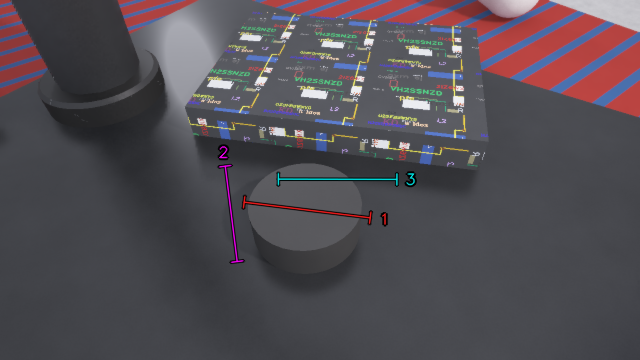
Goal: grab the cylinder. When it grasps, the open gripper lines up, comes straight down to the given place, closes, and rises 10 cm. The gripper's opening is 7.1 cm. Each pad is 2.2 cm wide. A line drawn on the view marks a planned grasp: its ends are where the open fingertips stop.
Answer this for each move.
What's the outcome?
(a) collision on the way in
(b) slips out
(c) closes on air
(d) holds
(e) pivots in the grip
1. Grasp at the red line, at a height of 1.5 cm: d
